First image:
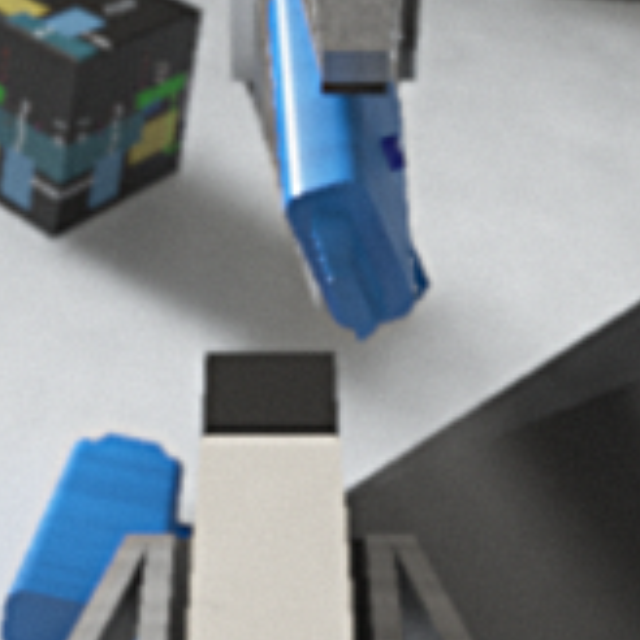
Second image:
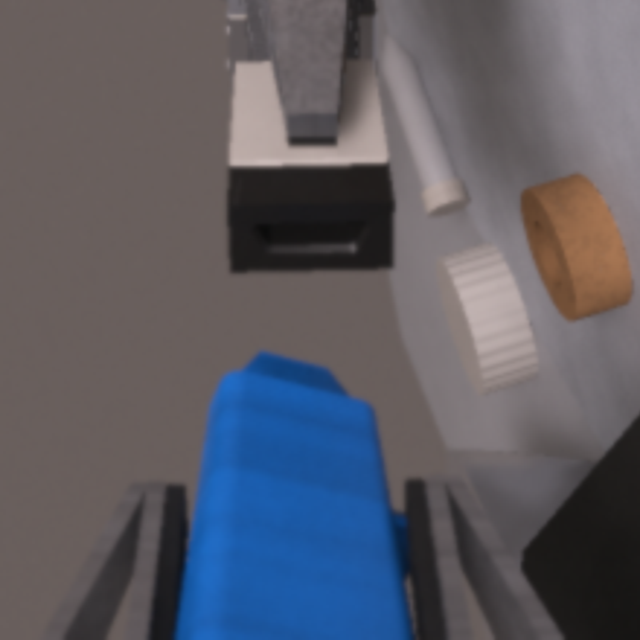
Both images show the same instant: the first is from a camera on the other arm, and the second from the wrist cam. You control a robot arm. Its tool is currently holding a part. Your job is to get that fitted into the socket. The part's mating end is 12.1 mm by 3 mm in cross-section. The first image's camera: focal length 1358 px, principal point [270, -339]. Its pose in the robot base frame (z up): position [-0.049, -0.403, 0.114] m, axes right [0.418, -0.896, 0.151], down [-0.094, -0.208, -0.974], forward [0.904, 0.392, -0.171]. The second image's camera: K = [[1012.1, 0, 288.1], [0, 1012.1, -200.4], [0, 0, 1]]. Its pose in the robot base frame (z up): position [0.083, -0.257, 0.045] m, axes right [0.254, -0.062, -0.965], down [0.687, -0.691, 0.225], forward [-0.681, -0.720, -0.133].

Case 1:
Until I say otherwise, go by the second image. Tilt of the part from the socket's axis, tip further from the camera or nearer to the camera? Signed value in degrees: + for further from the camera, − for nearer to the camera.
0

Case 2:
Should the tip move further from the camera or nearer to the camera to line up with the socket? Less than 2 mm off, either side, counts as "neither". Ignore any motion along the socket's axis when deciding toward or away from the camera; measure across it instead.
nearer

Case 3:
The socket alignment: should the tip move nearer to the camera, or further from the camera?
nearer

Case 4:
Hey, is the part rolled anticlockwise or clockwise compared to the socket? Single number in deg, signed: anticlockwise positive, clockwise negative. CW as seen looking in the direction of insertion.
-21

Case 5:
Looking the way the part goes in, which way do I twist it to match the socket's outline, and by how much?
Counterclockwise, 21°
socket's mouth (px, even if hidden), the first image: [270, 443]
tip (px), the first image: [354, 307]
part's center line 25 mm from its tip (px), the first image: [340, 107]
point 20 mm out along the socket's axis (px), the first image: [270, 245]
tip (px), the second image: [291, 365]
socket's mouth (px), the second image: [311, 237]
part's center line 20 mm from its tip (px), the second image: [295, 563]
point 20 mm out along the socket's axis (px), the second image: [318, 394]
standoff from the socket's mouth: 1.1 cm
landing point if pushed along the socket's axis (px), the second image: [290, 286]
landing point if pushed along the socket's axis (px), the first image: [362, 419]
